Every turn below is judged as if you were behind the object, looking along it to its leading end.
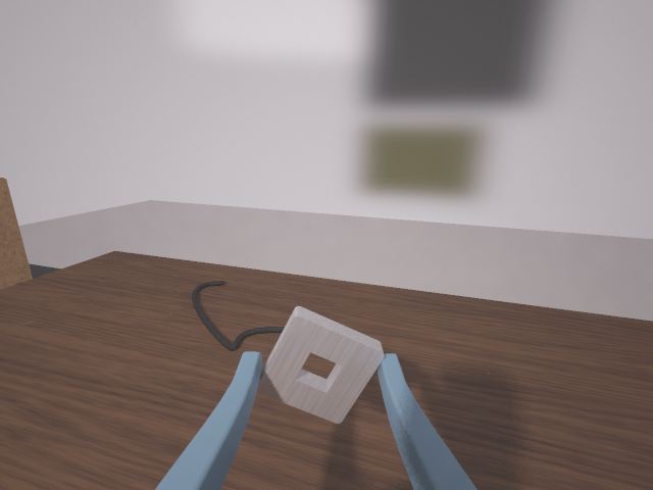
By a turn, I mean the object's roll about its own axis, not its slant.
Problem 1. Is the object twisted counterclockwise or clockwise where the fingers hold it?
clockwise
